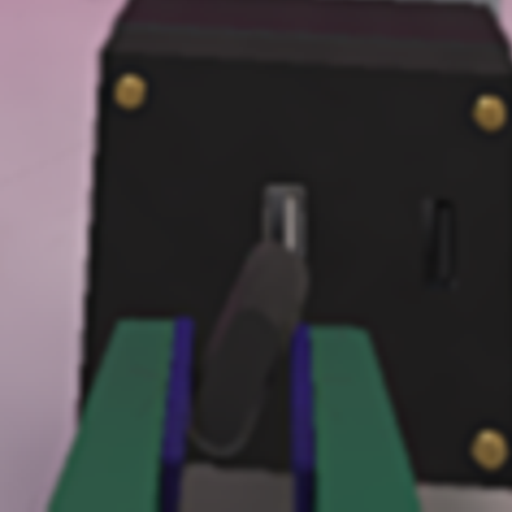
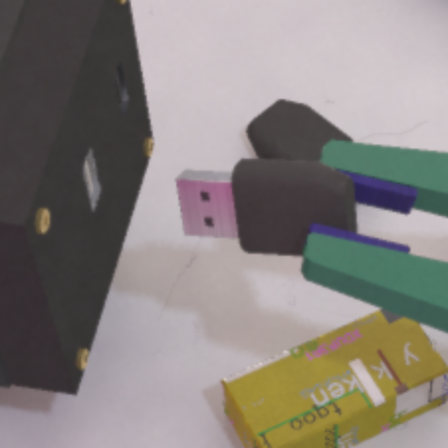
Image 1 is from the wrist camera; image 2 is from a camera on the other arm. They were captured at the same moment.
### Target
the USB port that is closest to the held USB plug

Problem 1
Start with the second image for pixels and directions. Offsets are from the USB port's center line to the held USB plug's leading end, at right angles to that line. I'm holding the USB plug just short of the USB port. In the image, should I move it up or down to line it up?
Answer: up
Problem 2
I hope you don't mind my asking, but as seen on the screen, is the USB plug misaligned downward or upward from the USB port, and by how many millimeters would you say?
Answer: Downward, 2 mm
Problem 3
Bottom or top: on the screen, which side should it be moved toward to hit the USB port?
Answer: top
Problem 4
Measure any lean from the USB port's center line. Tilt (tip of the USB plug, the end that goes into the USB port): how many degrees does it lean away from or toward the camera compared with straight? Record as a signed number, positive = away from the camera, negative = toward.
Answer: 11°
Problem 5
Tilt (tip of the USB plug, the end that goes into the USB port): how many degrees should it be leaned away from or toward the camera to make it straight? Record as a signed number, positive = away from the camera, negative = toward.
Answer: -11°
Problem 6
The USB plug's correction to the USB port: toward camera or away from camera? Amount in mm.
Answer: Away from camera, 1 mm.
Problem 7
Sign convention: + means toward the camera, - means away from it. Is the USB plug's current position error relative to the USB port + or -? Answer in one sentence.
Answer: The error is +.
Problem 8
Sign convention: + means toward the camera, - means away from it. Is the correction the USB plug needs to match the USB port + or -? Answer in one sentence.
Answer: The correction is -.
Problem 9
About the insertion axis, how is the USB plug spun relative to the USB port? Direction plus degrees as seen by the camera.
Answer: CW 26°
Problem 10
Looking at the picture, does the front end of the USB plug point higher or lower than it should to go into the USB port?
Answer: lower
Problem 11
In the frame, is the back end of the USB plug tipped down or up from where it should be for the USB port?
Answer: up
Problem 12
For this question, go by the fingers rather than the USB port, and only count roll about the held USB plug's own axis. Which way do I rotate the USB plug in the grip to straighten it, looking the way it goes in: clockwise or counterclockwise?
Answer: counterclockwise
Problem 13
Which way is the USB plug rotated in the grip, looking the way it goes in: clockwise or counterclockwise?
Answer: clockwise
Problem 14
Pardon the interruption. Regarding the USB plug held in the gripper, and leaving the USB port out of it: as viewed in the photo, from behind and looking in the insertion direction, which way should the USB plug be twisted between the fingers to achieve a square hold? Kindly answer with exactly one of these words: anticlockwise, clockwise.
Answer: anticlockwise
